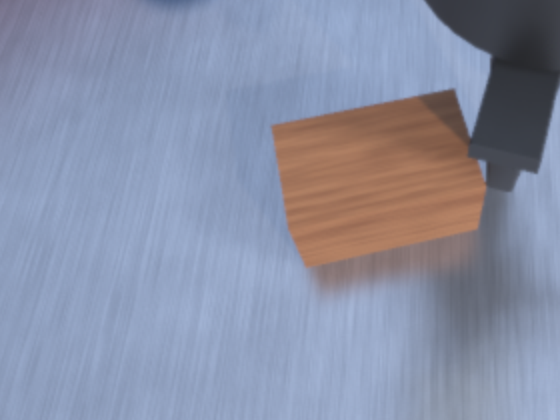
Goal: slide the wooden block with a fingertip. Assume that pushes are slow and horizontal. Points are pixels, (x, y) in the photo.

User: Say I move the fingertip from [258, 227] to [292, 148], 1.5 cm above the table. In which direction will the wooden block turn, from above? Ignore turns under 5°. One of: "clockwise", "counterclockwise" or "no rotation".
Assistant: clockwise
